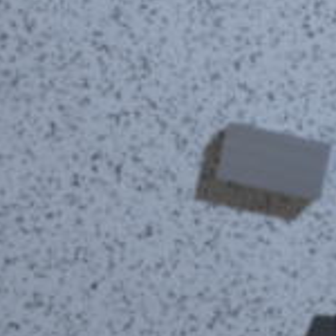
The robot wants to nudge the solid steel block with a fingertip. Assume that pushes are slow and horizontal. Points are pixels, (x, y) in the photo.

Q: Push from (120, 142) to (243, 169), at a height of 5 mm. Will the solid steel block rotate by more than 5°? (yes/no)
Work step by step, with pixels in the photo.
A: In the photo, it goes mostly right.
The center of mass is at (274, 160).
The push's line passes below the center of mass.
Pushing right, below the center of mass, turns it counterclockwise.
Answer: yes
